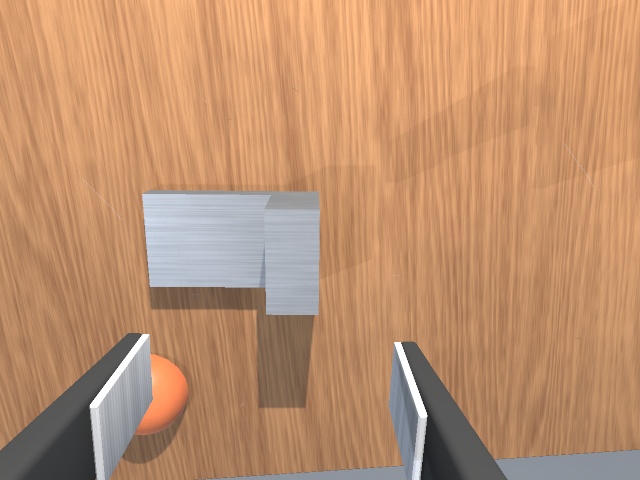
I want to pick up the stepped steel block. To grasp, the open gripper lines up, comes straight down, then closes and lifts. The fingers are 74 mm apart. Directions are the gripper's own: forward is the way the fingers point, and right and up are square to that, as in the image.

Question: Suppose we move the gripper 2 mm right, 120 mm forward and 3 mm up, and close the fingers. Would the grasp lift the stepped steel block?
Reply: Yes.

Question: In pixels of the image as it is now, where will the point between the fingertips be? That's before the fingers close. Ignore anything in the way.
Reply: (293, 250)

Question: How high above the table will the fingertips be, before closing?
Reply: 36 mm

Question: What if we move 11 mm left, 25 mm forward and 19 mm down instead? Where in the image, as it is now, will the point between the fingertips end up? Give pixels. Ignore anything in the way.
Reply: (245, 381)

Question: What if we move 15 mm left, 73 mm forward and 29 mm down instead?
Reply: (251, 343)

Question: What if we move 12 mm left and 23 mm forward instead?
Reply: (244, 336)

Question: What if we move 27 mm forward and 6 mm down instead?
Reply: (277, 348)

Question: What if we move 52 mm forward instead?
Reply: (282, 304)

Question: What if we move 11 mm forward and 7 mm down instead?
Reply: (274, 372)

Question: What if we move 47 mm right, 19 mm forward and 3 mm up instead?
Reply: (412, 338)

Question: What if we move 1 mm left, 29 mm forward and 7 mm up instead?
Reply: (277, 312)
